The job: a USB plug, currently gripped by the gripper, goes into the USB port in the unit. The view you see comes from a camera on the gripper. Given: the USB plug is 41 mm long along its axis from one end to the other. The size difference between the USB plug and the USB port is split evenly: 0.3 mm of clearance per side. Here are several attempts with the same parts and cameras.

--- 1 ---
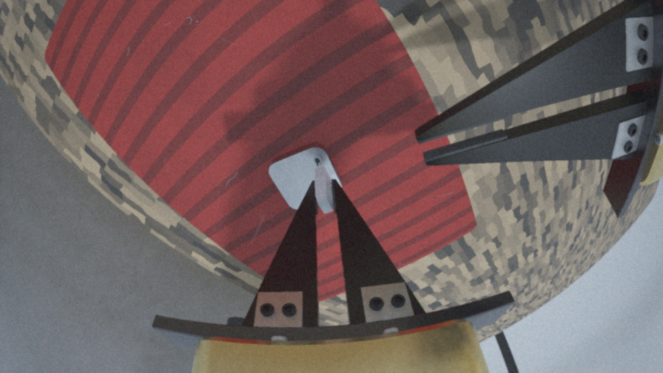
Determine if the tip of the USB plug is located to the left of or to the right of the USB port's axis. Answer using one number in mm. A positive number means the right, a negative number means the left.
2.0
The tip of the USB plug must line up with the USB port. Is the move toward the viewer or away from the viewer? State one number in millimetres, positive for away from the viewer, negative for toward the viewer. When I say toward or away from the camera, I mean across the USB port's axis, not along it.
-0.2
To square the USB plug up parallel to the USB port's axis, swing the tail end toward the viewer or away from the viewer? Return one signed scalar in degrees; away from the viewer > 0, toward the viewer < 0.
0.4
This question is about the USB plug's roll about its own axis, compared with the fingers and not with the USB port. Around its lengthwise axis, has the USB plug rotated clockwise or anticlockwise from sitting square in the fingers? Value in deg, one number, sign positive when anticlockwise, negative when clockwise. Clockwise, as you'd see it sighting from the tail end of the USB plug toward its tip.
21.6
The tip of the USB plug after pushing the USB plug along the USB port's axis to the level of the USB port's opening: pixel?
(321, 163)
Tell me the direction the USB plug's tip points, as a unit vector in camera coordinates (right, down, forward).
[-0.08, -0.57, 0.82]

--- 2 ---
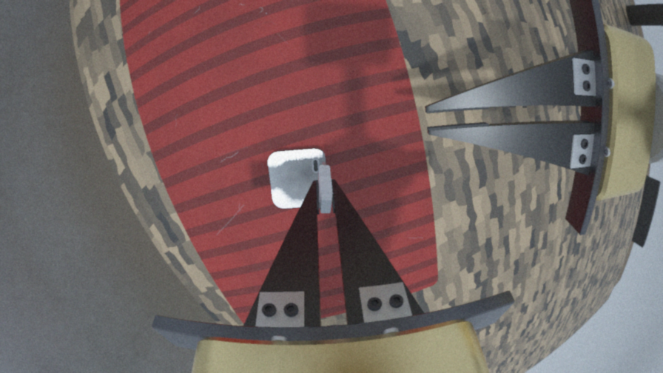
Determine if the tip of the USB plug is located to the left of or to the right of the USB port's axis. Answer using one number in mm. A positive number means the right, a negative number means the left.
5.1
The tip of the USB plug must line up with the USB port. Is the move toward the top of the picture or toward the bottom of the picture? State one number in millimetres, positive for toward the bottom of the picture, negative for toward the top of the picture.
3.9
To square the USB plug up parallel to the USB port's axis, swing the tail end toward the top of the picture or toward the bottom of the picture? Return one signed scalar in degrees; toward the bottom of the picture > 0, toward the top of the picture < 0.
-16.7
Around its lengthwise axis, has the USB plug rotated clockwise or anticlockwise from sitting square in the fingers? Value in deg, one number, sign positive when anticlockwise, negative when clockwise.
-7.6
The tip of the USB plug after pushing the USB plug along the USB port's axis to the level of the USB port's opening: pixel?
(322, 160)
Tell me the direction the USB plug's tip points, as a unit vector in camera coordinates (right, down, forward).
[-0.06, -0.58, 0.82]

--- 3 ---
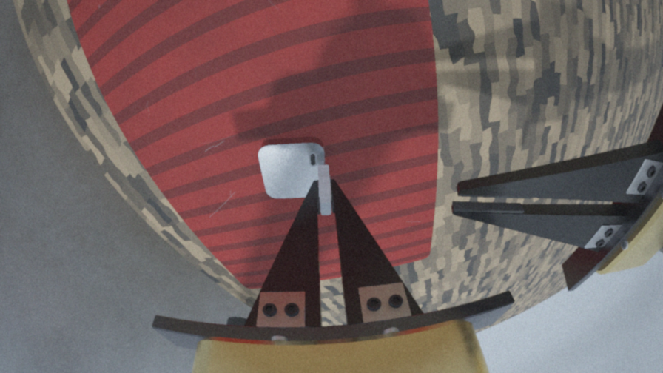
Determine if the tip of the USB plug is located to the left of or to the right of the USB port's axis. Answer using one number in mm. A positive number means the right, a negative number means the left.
6.6
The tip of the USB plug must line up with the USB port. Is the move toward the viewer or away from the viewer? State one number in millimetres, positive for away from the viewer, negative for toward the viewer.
-5.1
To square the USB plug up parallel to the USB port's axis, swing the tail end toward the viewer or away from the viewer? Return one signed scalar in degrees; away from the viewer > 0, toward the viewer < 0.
0.7
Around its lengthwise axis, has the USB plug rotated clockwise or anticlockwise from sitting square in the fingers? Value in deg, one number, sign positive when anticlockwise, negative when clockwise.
-0.9
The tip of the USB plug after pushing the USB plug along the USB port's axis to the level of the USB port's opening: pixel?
(323, 165)
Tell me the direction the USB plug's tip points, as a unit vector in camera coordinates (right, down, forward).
[-0.06, -0.62, 0.78]

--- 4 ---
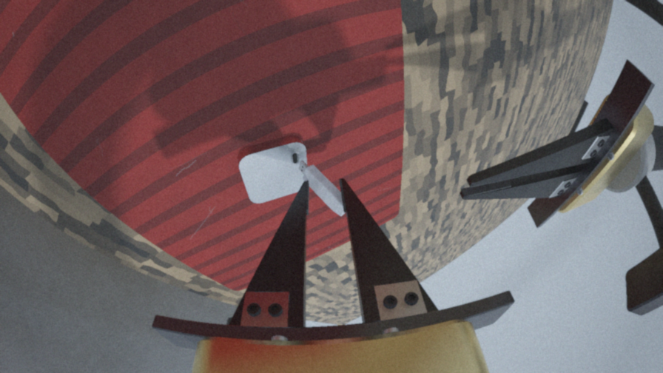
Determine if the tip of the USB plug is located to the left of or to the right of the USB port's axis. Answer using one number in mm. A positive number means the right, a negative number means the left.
1.3
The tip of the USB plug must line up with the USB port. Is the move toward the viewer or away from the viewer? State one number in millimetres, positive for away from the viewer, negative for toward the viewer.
-2.7
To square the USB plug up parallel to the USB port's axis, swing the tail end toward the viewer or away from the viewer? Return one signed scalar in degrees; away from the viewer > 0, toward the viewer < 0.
-18.8
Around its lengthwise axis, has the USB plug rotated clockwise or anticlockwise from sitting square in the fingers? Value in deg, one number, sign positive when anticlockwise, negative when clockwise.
-19.4
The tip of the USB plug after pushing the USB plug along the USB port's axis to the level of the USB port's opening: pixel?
(298, 160)
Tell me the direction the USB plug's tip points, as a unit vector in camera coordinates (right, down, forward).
[-0.68, -0.68, 0.29]

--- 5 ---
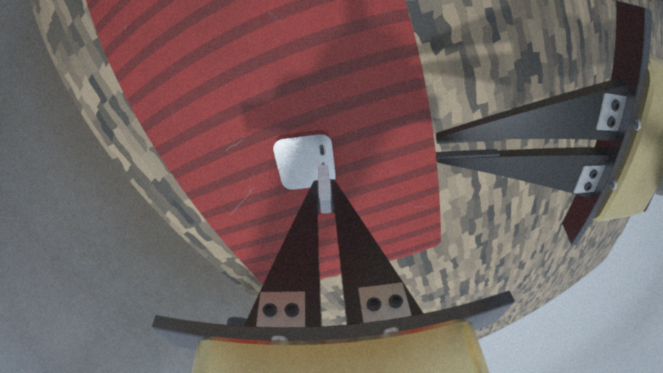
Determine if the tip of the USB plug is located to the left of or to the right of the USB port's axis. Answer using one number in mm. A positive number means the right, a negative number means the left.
0.2
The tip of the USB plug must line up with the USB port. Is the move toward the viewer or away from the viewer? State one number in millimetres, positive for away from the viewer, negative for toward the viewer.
-1.5
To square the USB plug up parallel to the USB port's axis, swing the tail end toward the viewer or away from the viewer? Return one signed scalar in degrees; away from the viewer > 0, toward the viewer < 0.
0.0
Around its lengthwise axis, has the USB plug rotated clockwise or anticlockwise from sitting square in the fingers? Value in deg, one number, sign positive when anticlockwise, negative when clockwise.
0.0
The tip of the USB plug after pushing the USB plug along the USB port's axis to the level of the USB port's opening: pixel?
(322, 151)
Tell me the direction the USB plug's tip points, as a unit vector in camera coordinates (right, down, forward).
[-0.06, -0.57, 0.82]

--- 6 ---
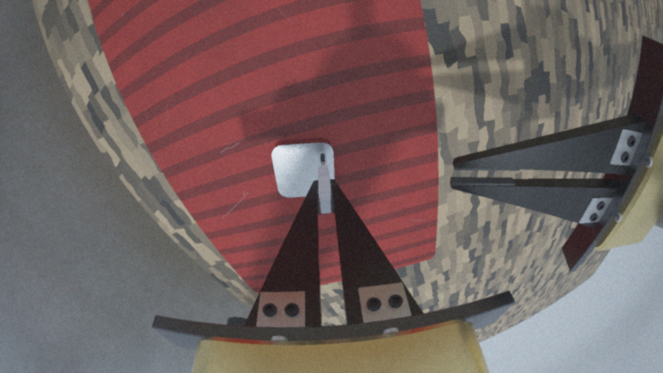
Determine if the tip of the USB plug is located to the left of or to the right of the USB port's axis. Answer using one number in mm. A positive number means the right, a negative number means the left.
0.0
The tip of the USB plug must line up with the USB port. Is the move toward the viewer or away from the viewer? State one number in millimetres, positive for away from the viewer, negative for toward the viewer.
0.0
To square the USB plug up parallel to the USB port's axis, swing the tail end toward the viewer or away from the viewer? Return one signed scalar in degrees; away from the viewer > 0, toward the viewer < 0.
0.0
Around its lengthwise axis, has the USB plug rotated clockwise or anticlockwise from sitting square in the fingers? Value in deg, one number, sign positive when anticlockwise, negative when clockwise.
0.0
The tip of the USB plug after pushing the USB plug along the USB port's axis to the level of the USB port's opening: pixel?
(322, 158)
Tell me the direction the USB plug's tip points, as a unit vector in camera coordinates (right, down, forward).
[-0.06, -0.58, 0.82]

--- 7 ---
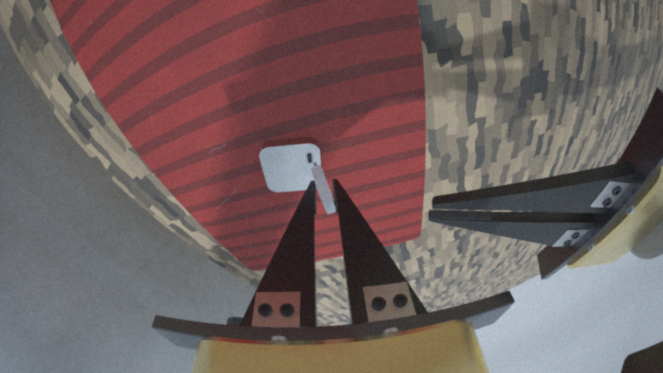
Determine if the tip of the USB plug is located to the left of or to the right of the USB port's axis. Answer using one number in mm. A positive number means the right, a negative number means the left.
4.0
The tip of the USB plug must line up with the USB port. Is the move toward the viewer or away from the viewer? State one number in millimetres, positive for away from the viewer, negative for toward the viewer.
2.8
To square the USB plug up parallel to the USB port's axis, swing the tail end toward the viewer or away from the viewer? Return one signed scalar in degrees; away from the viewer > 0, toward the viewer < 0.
8.7
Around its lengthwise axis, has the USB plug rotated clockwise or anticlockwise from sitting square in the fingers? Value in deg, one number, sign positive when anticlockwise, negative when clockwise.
14.0
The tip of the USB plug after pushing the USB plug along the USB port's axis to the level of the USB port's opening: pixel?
(315, 154)
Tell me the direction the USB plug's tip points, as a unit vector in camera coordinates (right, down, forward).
[-0.23, -0.58, 0.78]

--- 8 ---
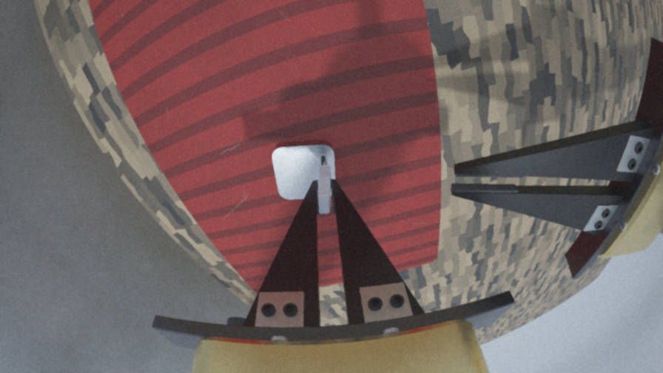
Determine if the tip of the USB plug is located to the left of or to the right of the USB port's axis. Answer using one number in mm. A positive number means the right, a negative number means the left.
1.4
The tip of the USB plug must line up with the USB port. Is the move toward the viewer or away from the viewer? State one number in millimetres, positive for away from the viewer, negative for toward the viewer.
0.5
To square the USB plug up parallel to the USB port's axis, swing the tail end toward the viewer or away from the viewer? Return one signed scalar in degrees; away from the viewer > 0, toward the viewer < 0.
-0.3
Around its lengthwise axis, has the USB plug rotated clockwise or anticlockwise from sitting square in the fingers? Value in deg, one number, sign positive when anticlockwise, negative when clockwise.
0.0
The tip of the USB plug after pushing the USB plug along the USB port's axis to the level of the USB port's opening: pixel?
(325, 160)
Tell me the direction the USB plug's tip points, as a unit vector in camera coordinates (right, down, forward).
[0.00, -0.58, 0.81]
